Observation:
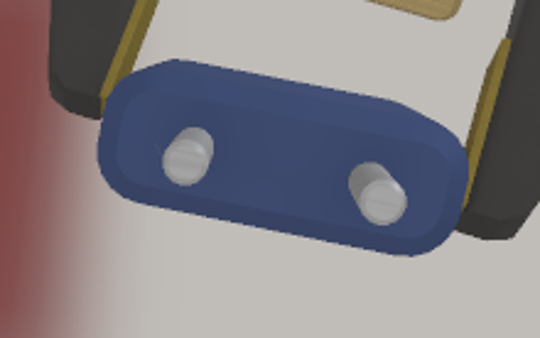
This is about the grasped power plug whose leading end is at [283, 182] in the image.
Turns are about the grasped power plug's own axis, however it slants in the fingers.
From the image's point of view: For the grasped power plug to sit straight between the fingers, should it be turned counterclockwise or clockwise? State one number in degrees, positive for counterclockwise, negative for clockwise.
-5
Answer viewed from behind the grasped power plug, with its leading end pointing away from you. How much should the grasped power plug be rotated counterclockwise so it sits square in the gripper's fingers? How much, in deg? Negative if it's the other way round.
5
